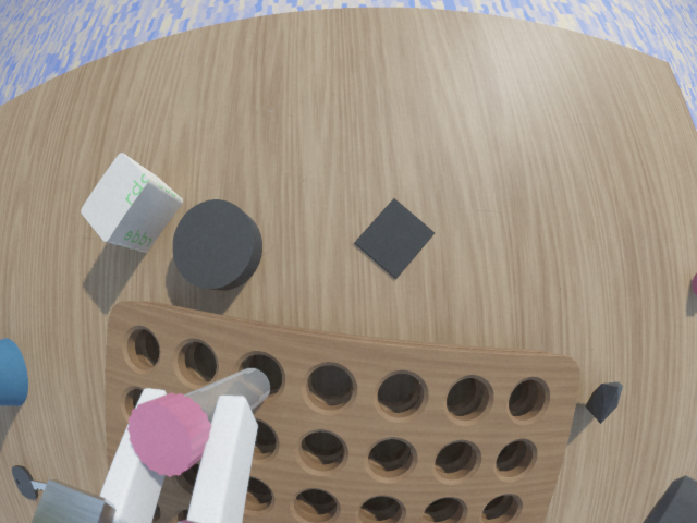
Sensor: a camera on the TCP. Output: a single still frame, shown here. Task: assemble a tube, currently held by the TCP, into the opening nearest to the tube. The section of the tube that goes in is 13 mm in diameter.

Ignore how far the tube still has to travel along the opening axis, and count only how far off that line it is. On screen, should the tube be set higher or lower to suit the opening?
higher
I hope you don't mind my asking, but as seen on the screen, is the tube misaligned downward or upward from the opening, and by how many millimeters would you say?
Downward, 2.5 mm
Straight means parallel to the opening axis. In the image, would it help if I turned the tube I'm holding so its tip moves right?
No
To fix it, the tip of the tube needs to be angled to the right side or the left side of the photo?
It needs to be angled to the left side.
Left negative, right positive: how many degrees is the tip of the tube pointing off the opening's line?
3°
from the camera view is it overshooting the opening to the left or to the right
to the left
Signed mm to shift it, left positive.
-1.4 mm
